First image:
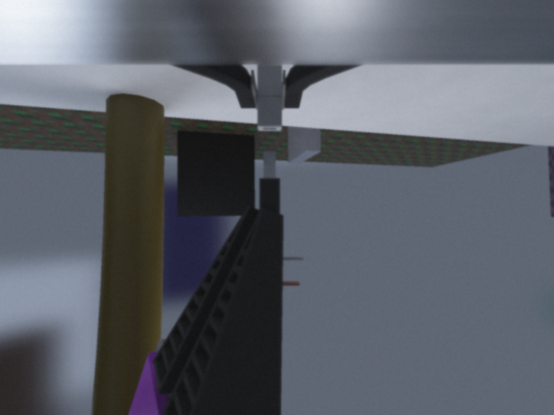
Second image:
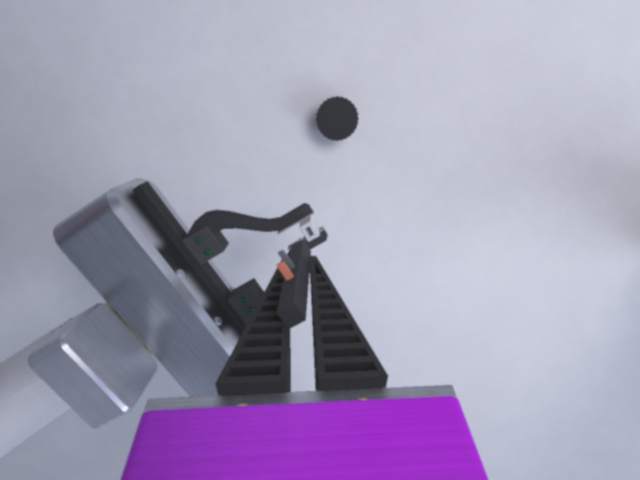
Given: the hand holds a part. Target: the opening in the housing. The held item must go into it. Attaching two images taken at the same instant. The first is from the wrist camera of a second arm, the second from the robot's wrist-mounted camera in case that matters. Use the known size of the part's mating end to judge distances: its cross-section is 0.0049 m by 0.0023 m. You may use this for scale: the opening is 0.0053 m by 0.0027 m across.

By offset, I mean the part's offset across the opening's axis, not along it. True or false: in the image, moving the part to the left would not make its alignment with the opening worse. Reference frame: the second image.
False

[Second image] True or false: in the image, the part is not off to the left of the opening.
False

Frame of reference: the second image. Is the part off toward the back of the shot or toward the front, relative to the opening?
Toward the back

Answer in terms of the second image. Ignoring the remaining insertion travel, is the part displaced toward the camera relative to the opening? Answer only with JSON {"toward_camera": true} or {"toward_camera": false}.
{"toward_camera": false}

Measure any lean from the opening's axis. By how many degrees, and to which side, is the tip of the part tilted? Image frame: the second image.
2° to the right

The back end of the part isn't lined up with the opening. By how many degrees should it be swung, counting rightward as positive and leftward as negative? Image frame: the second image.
+2°

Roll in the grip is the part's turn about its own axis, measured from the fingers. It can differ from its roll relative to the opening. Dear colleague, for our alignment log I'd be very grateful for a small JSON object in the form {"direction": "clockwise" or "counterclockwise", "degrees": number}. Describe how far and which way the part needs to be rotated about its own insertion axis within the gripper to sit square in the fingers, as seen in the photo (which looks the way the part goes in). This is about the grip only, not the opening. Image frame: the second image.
{"direction": "clockwise", "degrees": 31}

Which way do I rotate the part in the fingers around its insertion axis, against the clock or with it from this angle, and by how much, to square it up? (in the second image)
With the clock, 31°

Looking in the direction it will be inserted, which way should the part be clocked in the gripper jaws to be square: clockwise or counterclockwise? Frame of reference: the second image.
Clockwise
